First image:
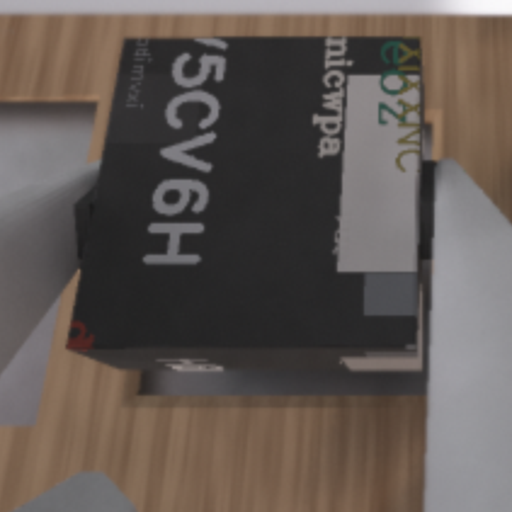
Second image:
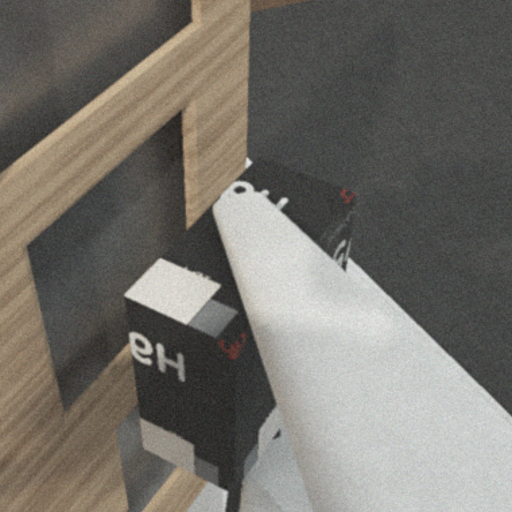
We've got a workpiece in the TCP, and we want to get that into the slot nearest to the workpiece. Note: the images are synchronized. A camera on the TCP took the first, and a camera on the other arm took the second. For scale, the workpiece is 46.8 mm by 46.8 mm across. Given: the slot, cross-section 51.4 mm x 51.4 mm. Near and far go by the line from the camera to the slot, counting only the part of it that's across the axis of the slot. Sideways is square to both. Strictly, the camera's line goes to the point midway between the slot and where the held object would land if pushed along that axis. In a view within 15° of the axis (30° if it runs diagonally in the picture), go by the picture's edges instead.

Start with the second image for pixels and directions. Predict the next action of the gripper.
It's lined up and straight, so guide it straight in.
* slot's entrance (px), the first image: x=293, y=247
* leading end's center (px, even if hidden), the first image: x=283, y=222
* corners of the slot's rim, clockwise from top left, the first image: x=175, y=118, x=432, y=118, x=430, y=395, x=133, y=395
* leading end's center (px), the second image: x=198, y=304
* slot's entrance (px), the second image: x=128, y=267
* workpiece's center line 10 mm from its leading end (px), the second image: x=239, y=323
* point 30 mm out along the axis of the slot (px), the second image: x=248, y=322
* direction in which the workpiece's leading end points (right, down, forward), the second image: [-0.87, -0.40, 0.29]
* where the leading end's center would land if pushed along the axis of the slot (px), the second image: x=127, y=272
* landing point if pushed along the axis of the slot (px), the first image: x=299, y=249
